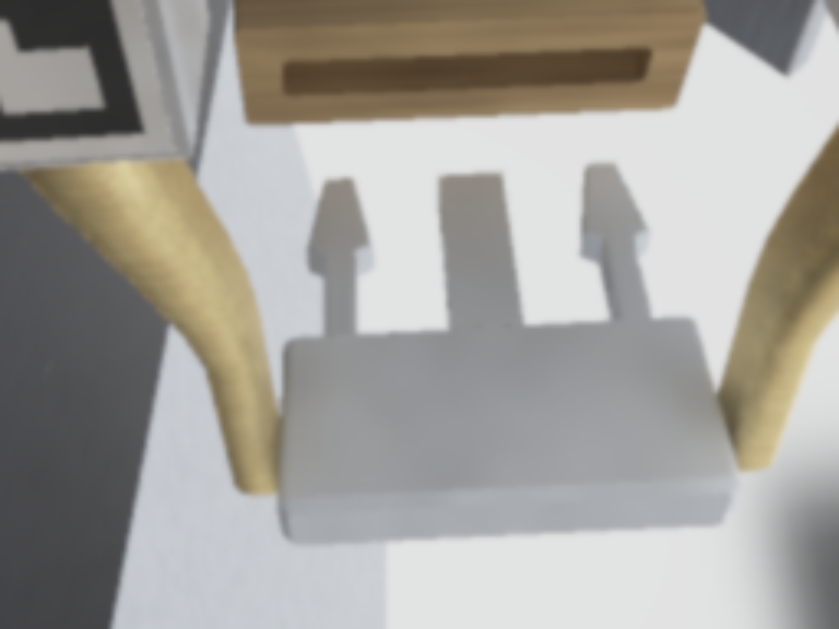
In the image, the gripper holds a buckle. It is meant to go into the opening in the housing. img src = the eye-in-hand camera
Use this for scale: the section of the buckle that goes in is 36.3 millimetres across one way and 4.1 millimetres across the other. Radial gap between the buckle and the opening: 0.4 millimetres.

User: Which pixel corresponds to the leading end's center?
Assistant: (469, 184)

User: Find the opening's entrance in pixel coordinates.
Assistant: (465, 72)

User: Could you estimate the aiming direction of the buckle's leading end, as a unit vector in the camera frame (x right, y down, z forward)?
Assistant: [-0.02, -0.79, 0.62]

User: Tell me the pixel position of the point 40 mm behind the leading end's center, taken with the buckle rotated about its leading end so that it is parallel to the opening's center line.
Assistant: (504, 512)

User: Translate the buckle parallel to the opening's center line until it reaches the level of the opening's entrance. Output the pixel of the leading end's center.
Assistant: (468, 174)

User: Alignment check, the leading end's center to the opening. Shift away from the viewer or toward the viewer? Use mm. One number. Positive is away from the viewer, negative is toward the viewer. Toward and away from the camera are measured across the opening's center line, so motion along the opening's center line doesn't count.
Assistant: -15.8

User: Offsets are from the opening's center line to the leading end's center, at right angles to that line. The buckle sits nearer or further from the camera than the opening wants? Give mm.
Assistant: Further, 15.8 mm.

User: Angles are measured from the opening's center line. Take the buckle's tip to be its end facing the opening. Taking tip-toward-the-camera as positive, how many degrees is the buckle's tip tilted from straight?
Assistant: -12 degrees

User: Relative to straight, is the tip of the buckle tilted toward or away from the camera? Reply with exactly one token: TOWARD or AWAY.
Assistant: AWAY

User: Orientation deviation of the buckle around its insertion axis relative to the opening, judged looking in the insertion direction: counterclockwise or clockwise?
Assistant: counterclockwise
